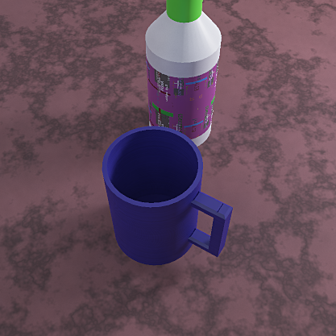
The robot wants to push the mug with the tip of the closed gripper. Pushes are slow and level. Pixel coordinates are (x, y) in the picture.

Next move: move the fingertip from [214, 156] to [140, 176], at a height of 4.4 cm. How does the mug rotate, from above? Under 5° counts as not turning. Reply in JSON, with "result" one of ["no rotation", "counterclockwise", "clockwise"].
{"result": "counterclockwise"}
